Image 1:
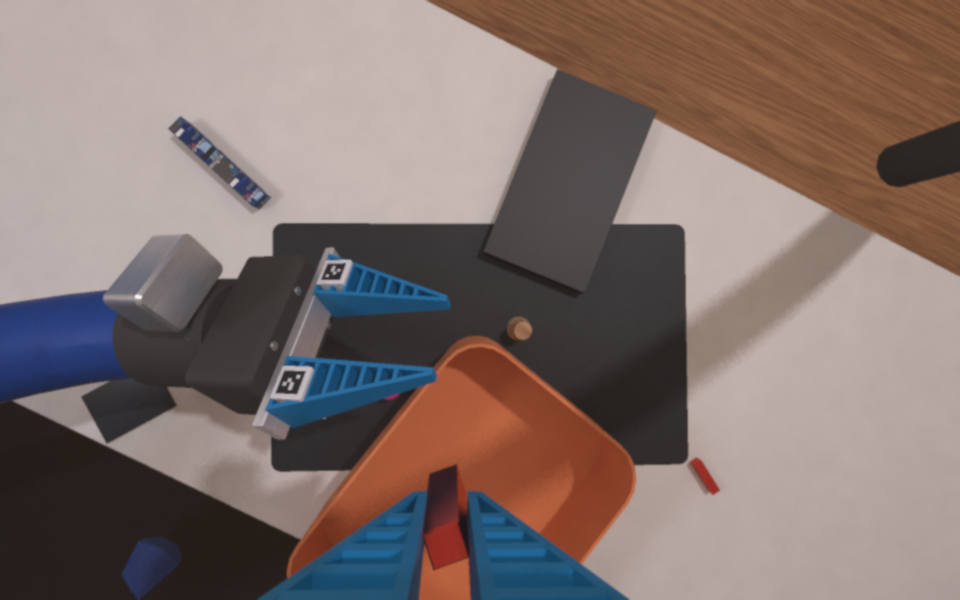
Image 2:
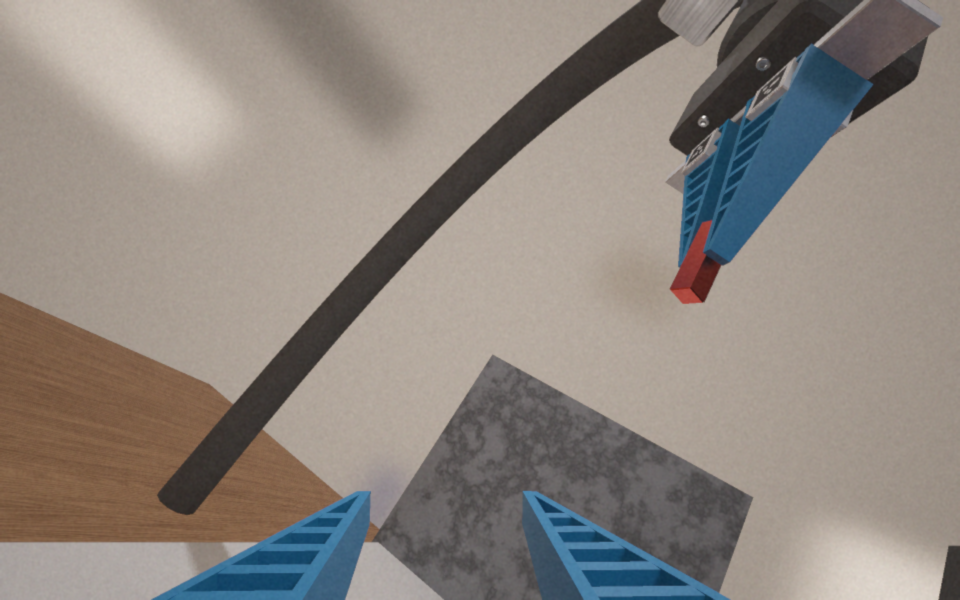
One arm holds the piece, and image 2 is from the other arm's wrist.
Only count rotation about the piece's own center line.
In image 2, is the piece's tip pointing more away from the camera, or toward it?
toward
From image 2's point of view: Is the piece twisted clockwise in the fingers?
yes
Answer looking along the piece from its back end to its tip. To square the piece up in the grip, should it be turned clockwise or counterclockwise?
clockwise
